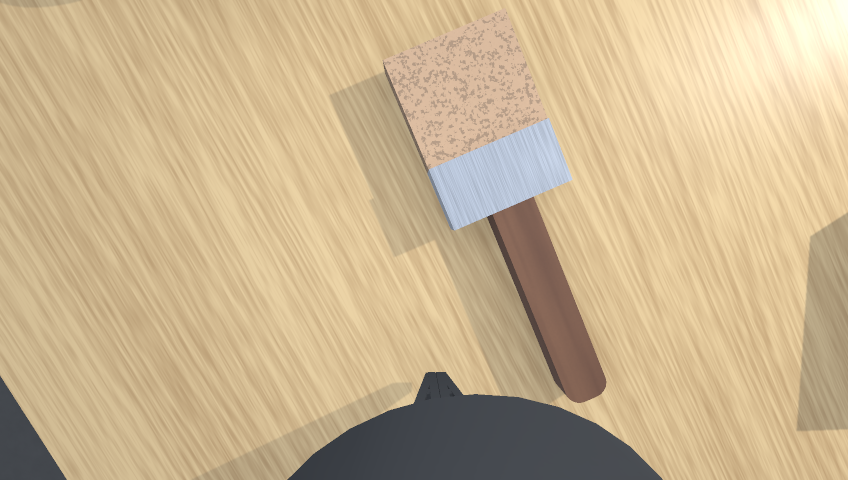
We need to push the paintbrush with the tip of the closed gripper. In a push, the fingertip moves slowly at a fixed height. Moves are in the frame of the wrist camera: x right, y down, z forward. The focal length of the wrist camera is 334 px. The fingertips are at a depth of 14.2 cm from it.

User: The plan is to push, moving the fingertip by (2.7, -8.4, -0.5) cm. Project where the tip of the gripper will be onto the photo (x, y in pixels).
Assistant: (503, 175)

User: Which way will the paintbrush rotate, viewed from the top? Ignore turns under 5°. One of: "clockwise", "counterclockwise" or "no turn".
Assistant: no turn

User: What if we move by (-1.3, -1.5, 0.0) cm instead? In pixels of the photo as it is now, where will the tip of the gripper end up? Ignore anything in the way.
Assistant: (406, 342)

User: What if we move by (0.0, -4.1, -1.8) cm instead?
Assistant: (437, 286)

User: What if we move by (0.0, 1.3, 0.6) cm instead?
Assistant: (435, 399)
